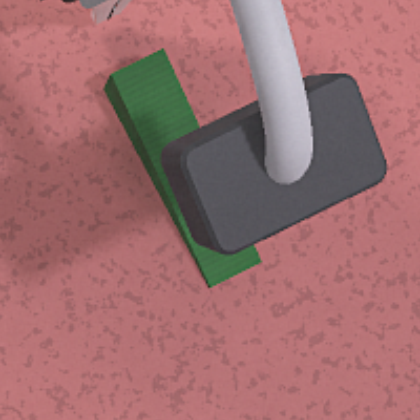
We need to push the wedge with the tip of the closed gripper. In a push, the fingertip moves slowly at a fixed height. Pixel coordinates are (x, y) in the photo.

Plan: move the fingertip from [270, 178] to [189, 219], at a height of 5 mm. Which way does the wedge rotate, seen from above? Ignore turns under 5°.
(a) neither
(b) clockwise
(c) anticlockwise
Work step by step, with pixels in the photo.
In the photo, it goes mostly left.
The center of mass is at [171, 145].
The push's line passes below the center of mass.
Pushing left, below the center of mass, turns it clockwise.
Answer: b
